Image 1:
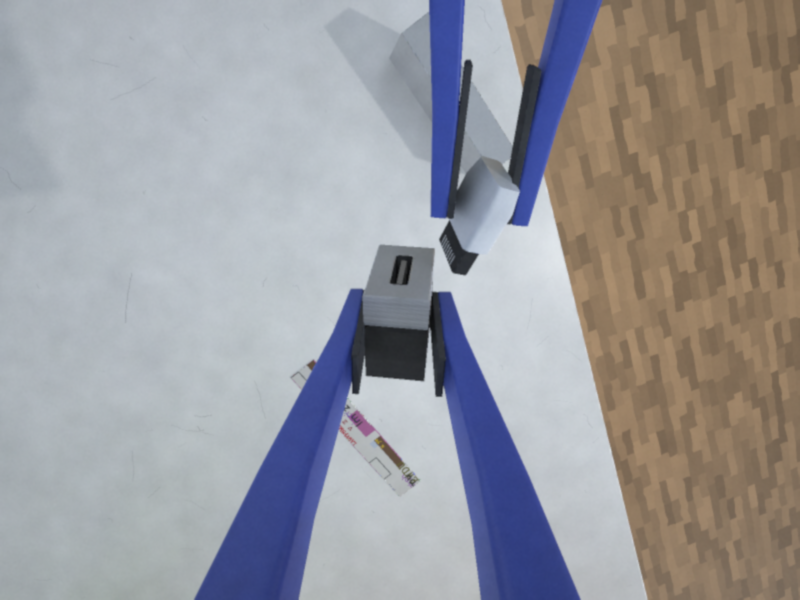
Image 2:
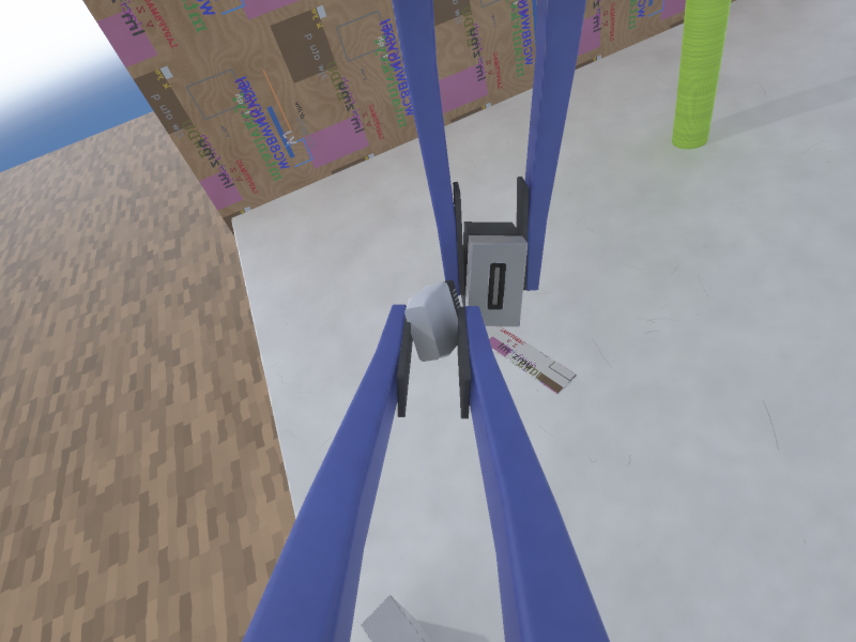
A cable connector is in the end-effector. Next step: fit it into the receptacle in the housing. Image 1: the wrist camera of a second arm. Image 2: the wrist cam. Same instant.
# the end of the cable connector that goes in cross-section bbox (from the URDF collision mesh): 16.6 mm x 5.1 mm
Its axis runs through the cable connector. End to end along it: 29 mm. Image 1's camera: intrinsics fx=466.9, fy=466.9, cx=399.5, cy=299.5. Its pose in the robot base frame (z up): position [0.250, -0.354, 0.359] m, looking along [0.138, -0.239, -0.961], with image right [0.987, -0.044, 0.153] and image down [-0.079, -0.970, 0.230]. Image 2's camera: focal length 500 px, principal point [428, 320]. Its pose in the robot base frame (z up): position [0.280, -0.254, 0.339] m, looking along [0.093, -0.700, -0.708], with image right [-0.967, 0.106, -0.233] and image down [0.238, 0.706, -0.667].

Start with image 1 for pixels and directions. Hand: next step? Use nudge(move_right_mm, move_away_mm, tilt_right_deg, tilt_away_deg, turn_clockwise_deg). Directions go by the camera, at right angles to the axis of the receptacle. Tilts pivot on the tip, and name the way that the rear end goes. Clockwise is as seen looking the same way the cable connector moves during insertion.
nudge(-14.9, -4.9, -21, 4, 19)
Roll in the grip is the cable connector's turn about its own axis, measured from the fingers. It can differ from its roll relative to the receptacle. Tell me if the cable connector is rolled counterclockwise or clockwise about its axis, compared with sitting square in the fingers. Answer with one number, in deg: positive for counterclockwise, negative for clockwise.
+19
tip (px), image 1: [451, 257]
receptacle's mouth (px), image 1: [401, 269]
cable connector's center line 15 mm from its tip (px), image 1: [474, 217]
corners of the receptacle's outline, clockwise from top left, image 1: [396, 255], [413, 256], [407, 285], [389, 284]
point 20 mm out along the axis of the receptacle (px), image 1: [403, 207]
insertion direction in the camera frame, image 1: [-0.02, 0.82, 0.58]
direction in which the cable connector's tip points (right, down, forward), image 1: [-0.36, 0.70, 0.61]
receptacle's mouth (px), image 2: [496, 286]
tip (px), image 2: [453, 304]
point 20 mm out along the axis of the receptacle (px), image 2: [505, 309]
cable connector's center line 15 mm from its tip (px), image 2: [438, 318]
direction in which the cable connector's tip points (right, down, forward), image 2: [0.34, -0.33, 0.88]
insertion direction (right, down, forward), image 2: [-0.01, -0.41, 0.91]
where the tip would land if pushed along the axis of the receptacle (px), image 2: [452, 301]
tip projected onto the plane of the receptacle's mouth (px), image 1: [451, 263]
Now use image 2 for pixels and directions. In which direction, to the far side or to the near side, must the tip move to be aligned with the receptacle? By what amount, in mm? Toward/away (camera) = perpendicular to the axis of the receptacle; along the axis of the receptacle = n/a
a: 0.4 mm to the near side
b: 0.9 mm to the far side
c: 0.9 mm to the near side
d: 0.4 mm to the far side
c
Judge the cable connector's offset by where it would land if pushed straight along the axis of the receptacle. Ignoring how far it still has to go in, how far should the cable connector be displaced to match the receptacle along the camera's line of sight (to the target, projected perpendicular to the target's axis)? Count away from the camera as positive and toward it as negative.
-0.9 mm
